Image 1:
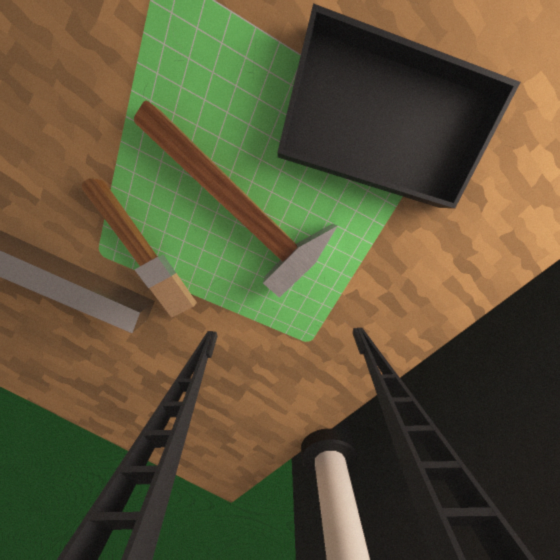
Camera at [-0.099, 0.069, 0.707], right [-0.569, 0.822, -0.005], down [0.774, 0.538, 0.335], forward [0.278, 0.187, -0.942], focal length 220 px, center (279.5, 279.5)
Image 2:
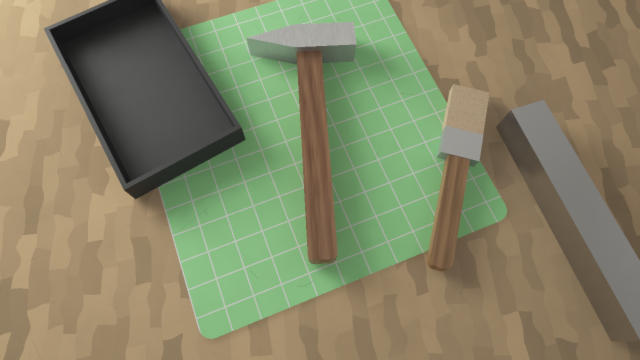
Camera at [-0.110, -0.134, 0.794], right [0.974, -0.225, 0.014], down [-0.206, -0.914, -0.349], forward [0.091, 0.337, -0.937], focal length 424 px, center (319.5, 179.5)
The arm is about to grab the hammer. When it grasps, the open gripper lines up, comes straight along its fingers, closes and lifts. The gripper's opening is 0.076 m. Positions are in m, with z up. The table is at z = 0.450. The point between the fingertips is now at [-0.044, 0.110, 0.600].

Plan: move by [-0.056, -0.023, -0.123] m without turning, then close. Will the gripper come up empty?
Yes.

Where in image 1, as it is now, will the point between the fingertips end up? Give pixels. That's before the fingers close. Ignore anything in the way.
[296, 211]

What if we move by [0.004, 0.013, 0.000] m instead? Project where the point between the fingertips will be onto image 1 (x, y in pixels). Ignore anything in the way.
[298, 348]

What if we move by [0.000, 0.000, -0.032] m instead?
[283, 306]

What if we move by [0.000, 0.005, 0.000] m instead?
[291, 335]

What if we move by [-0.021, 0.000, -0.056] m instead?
[298, 272]
